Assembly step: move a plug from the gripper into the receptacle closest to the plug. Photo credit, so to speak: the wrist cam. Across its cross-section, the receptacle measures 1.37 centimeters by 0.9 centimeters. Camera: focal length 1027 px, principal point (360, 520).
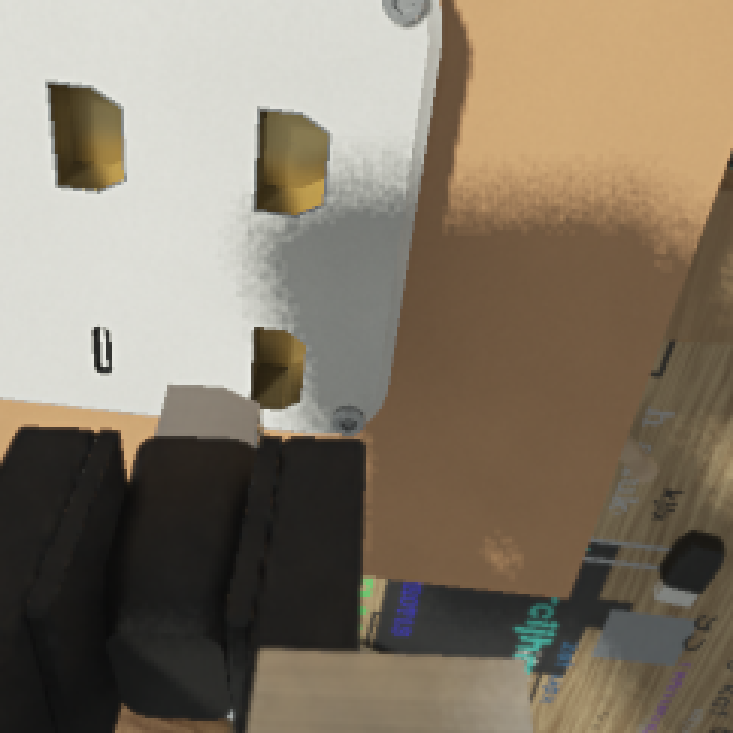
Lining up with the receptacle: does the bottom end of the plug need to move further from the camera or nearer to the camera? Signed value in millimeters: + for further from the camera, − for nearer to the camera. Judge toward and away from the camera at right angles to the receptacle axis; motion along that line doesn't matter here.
-6.5
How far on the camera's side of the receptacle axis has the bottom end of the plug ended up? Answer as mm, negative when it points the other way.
-6.5
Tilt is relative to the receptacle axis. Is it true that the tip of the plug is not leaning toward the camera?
No
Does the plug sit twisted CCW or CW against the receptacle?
It sits twisted 5° CCW.
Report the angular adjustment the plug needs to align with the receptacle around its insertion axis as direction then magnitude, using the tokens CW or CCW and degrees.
CW 5
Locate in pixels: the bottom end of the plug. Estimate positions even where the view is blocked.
(220, 434)
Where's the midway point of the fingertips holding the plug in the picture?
(200, 529)
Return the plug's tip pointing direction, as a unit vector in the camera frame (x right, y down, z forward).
[0.05, -0.75, 0.66]
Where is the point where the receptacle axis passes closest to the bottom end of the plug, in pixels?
(244, 386)
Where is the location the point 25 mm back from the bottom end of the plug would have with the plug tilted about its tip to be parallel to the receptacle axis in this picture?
(177, 620)
